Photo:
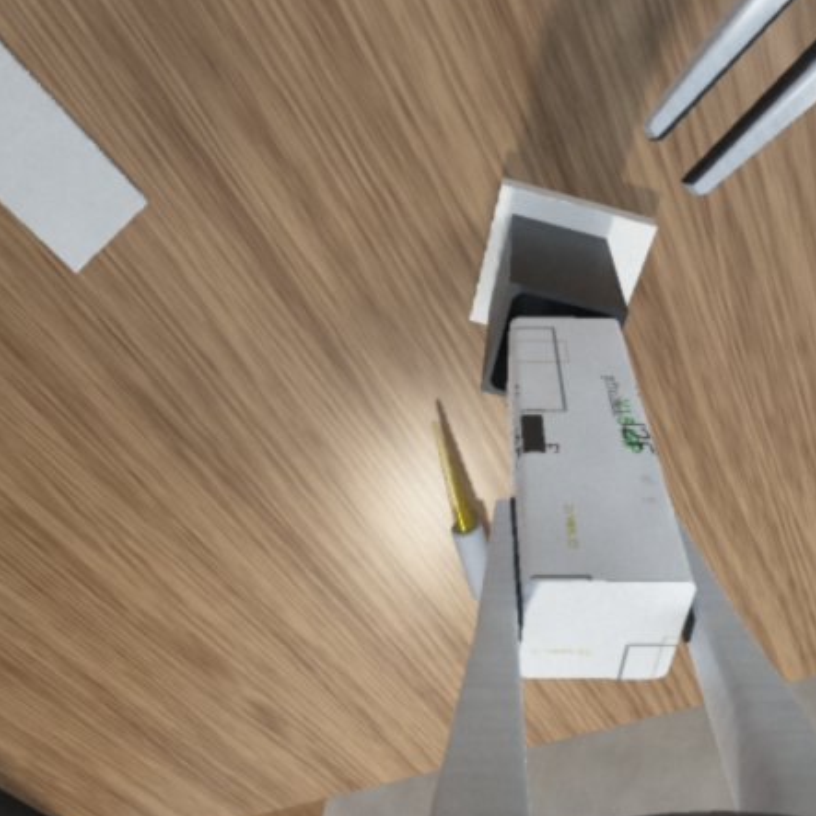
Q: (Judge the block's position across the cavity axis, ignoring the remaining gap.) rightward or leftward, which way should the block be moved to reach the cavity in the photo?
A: leftward
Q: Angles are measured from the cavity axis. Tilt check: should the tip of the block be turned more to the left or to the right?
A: right
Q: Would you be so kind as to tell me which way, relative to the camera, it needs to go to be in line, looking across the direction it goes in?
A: Away from the camera
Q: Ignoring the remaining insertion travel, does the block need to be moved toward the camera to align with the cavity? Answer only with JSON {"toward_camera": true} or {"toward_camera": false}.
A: {"toward_camera": false}
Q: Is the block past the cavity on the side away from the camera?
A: No
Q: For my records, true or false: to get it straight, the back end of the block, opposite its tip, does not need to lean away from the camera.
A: True
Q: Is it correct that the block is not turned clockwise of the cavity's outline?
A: Yes
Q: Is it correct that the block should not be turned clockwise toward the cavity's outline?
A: No
